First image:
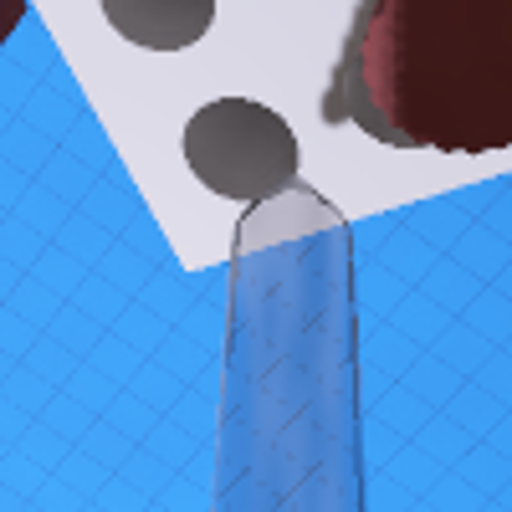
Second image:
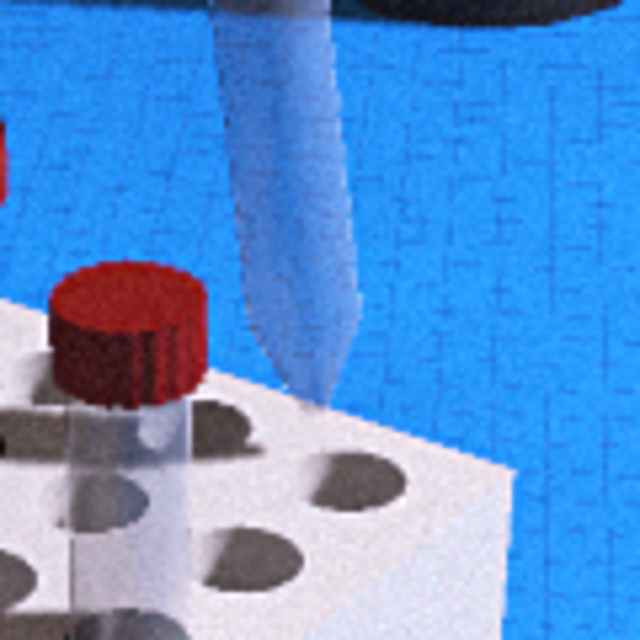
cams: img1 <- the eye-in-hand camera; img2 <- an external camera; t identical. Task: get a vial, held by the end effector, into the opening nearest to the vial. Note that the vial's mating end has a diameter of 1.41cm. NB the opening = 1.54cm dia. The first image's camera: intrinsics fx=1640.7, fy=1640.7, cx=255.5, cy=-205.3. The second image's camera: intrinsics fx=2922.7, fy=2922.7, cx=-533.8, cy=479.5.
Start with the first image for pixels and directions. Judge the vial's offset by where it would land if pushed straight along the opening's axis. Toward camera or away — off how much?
2.5 mm toward the camera.
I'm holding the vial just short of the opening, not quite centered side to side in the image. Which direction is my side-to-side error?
Rightward.
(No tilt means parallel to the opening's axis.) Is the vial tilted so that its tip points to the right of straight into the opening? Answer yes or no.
no
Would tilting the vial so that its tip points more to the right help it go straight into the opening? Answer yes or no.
yes
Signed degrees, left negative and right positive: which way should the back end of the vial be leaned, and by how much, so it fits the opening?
-9°
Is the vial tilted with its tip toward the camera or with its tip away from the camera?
It's tilted 6° with its tip away from the camera.
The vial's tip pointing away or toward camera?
away
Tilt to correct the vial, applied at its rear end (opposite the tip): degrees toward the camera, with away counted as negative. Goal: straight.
-6°
